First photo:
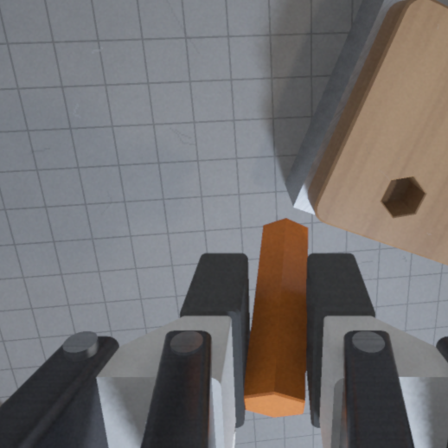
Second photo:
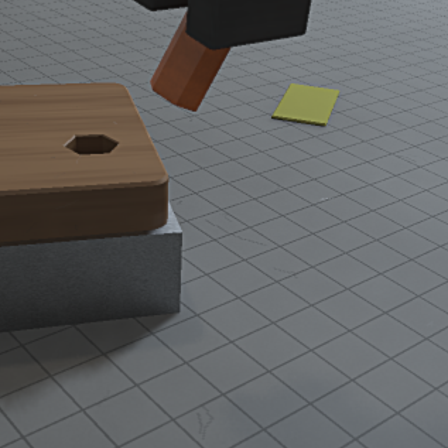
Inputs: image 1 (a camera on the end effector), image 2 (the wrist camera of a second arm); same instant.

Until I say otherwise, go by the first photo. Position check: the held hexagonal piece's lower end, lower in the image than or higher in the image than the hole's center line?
higher

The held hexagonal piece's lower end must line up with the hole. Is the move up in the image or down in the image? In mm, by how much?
2.1 mm down

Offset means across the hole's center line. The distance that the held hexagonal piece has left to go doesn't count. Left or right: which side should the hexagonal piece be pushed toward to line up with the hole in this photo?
right

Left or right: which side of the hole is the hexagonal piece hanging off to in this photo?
left

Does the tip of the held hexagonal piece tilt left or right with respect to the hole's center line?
right

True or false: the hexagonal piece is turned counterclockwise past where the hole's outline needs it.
True

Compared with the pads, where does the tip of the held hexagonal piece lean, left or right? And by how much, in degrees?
4 degrees right

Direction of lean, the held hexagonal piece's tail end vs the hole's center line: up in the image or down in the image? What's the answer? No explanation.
down

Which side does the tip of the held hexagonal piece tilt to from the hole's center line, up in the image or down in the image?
up
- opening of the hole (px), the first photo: (403, 197)
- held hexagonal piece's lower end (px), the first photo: (285, 233)
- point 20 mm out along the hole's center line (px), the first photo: (430, 220)
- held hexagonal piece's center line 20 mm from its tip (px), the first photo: (280, 302)
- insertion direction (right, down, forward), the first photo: [-0.10, -0.33, 0.94]
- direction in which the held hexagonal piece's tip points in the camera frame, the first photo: [0.07, -0.70, 0.71]
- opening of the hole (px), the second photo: (91, 144)
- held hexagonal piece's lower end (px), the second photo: (172, 97)
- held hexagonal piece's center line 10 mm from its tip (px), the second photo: (192, 59)
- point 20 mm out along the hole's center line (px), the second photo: (89, 76)
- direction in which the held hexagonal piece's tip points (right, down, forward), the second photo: [-0.50, 0.80, 0.33]
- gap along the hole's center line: 28.6 mm
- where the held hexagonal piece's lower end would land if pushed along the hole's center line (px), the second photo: (170, 206)
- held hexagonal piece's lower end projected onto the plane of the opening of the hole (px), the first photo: (274, 196)

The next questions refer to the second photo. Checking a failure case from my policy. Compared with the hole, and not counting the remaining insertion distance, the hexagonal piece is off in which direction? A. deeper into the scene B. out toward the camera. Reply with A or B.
B

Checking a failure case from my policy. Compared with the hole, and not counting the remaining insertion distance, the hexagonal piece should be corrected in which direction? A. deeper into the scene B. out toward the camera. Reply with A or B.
A

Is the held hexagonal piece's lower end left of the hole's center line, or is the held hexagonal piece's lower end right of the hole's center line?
right

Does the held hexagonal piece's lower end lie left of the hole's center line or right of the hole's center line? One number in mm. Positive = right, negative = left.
20.8
